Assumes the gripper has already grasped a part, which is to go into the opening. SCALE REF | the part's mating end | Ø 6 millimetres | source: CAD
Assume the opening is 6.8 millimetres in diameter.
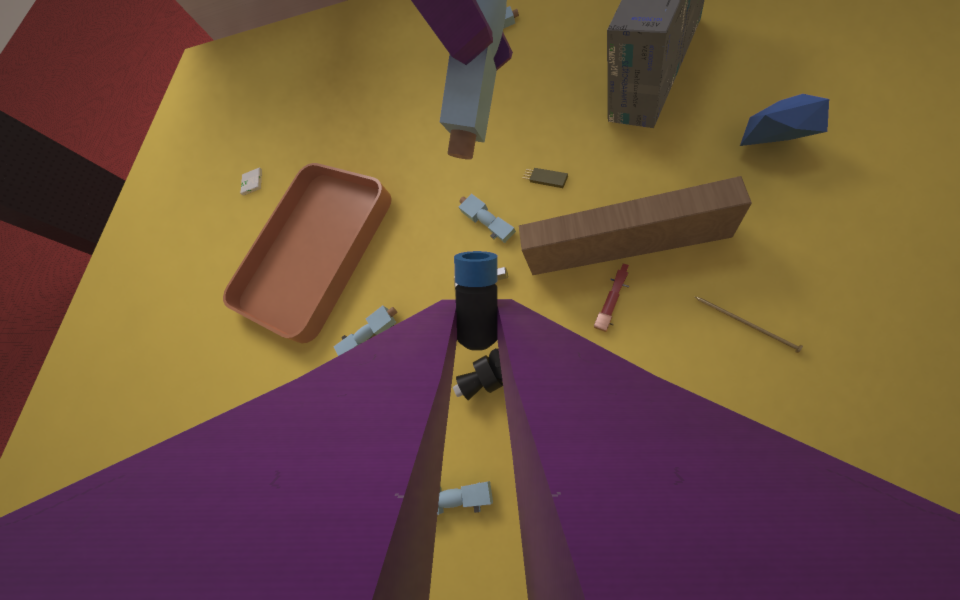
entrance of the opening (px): (475, 256)
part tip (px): (459, 156)
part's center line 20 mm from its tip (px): (474, 64)
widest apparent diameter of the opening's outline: 28 px
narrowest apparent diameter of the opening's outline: 7 px
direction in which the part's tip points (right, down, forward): [-0.17, 0.97, 0.19]
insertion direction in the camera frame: [0.01, 0.94, 0.34]
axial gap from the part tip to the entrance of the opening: 22.9 mm
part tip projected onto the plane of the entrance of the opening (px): (462, 252)
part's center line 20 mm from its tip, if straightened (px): (456, 58)
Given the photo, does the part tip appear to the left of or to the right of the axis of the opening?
left
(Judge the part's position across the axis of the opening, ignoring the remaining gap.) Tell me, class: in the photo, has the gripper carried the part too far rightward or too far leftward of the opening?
It has carried it too far leftward.
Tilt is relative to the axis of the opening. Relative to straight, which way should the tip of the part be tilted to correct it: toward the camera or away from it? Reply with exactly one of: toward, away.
away
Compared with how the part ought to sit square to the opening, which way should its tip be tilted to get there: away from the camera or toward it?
Away from the camera
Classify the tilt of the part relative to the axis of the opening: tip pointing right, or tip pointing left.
left
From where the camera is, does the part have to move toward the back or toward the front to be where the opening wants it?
front
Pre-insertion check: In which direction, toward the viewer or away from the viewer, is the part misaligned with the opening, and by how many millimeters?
Away from the viewer, 3.9 mm
